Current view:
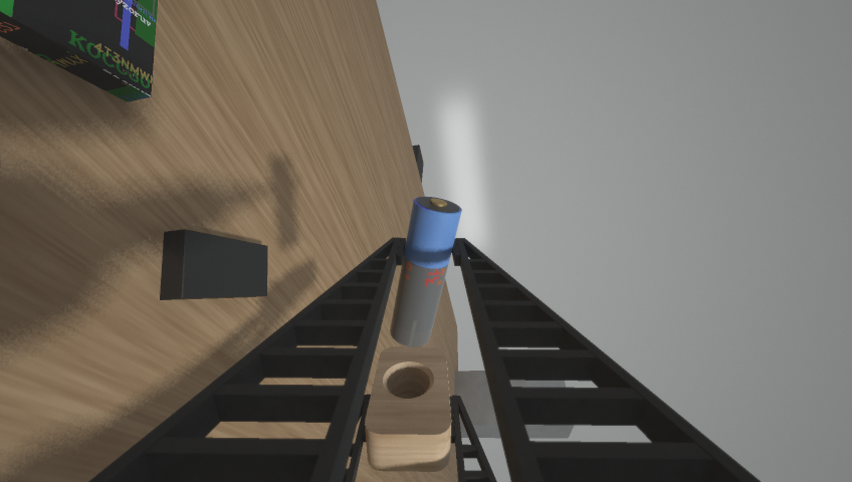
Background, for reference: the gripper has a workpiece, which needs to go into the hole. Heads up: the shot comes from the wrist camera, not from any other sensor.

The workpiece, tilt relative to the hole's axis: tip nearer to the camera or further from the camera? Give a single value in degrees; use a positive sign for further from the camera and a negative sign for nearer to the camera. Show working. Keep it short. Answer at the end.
If it were straight, the workpiece would be seen about 56° from end-on
It's seen about 50° from end-on
Its back end leans 56 - 50 = 6° nearer to the camera, so its tip points further from the camera
So: +6
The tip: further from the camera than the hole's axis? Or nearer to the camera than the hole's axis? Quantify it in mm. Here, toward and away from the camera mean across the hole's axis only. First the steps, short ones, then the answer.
Tip at [410, 332], hole at [408, 378]
Gap along the axis ≈ 21.8 mm
Pushed straight in, it lands at [410, 368]
Its miss has a component of 10.6 px further from the camera
Scale that way ≈ 1.35 px/mm
Offset = 10.6 / 1.35 = 7.9 mm
So: Further, 7.9 mm
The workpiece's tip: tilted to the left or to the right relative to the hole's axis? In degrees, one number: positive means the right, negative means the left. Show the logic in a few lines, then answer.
Tip at [410, 332]
50 mm back along its center line: [429, 246]
If it were straight, that would be at [408, 240]
The difference has a component of 19.6 px to the right
At about 2.19 px/mm, that's 19.6 / 2.19 = 8.9 mm
Its back end leans asin(8.9 / 50) = 10° that way, so its tip points to the left
So: -10
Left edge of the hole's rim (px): [386, 379]
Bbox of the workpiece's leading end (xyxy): [389, 319, 430, 347]
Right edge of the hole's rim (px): [430, 377]
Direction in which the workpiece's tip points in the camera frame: [-0.19, 0.90, 0.40]
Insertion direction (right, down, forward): [0.00, 0.95, 0.31]
